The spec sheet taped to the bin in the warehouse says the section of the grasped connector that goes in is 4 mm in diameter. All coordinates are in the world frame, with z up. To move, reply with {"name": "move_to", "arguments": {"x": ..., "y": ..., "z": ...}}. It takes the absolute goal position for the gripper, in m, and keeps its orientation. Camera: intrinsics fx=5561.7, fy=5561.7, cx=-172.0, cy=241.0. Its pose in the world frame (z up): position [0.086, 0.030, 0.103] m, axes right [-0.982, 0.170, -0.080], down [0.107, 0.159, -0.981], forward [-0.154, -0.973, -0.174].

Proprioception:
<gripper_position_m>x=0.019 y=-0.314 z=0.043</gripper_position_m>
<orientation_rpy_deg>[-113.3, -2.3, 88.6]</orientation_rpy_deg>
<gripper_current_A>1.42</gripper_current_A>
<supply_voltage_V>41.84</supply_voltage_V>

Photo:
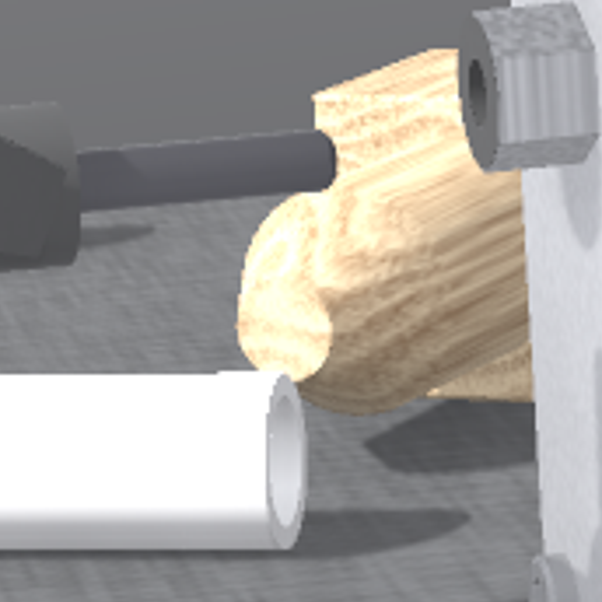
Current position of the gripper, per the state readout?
x=0.019 y=-0.314 z=0.043

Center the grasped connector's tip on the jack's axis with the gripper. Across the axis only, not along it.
{"name": "move_to", "arguments": {"x": 0.019, "y": -0.318, "z": 0.046}}
